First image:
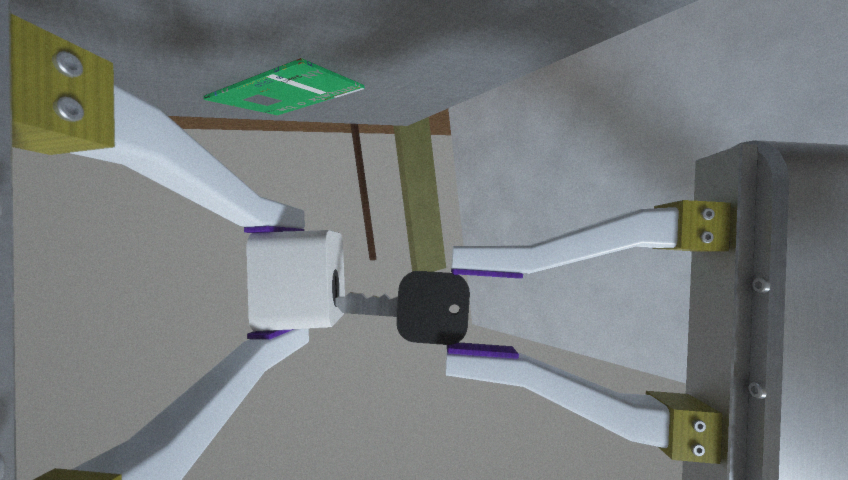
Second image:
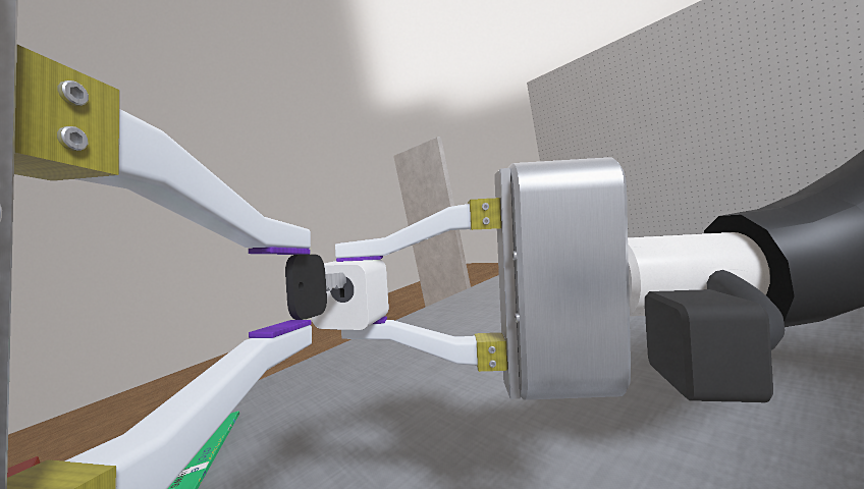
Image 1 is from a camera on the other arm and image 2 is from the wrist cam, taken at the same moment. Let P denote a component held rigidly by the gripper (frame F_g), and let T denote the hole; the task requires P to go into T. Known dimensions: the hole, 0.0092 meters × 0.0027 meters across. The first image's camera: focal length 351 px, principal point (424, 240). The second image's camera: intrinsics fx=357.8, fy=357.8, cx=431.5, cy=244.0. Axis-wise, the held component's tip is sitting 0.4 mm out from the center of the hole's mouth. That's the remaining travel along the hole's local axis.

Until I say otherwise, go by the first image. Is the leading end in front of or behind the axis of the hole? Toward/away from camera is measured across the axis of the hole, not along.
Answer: In front

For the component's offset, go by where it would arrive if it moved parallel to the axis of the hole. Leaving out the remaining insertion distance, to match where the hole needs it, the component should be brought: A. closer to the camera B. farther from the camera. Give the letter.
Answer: B

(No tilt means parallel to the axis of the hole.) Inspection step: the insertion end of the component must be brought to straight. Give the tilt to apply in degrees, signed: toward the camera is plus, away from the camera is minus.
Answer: 4.8°

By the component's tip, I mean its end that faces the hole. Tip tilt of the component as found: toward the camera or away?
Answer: As found, the tip is tilted 4.8° away from the camera.

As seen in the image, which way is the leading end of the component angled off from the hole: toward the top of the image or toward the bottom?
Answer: top

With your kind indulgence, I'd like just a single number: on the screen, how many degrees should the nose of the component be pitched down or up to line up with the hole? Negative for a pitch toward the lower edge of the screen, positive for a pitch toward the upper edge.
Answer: -6.7°
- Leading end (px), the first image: (336, 300)
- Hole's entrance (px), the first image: (335, 287)
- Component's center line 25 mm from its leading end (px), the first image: (401, 305)
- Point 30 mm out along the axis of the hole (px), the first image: (412, 284)
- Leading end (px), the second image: (344, 280)
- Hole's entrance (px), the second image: (341, 289)
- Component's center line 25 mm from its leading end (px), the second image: (321, 283)
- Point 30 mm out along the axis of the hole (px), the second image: (307, 301)
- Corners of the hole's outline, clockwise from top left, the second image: (339, 280), (343, 280), (344, 297), (340, 297)
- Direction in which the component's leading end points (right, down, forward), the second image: [0.18, 0.04, 0.98]
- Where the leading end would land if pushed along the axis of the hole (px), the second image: (344, 280)
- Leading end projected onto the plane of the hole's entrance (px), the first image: (335, 300)

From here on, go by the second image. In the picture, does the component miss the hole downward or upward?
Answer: It misses upward in the picture.

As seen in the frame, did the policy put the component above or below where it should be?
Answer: Above
